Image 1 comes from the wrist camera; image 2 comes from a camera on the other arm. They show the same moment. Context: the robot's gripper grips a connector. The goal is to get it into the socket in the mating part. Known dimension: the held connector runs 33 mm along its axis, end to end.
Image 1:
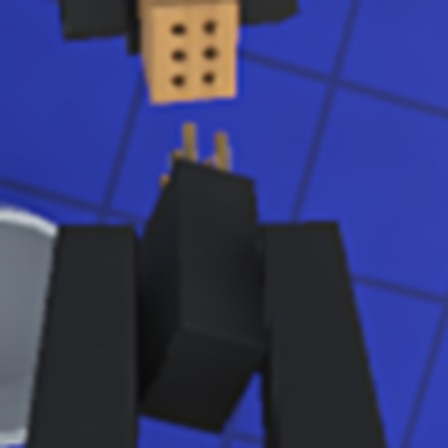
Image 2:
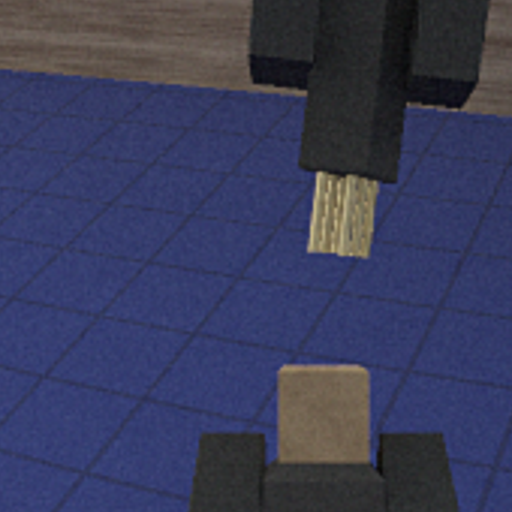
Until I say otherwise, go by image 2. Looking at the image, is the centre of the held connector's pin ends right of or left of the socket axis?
right
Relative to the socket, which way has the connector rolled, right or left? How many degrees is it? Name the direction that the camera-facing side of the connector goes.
left, 21.5°
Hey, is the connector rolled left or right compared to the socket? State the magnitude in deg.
left, 21.5°
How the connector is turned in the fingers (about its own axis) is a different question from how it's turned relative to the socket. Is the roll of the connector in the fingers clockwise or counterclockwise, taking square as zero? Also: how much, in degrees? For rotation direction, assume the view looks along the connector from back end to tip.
clockwise, 21.1°
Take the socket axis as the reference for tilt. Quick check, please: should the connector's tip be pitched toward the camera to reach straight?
Yes
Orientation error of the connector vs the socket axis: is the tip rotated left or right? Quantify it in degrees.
left, 7.2°
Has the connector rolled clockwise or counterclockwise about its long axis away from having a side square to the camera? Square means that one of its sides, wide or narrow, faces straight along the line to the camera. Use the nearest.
clockwise
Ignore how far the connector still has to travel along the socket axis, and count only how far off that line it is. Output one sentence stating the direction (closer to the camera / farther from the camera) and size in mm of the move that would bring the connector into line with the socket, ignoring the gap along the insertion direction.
Move it 3.8 mm closer to the camera.
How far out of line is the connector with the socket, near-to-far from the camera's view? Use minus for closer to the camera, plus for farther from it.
+3.8 mm
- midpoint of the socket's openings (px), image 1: (194, 55)
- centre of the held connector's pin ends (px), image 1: (192, 159)
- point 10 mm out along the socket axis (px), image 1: (208, 112)
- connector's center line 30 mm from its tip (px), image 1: (200, 356)
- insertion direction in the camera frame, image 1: [-0.12, -0.50, 0.86]
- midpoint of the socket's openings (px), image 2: (322, 367)
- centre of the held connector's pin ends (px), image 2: (339, 254)
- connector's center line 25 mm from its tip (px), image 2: (365, 36)
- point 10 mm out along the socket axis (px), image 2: (322, 276)
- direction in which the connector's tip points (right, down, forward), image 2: [-0.12, 0.99, -0.06]
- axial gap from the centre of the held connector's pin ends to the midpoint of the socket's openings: 12.7 mm
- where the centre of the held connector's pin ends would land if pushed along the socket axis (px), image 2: (339, 366)
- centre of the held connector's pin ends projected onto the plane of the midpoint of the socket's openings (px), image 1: (175, 85)
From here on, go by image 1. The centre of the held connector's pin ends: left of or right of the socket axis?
left
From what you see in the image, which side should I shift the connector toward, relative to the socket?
The right
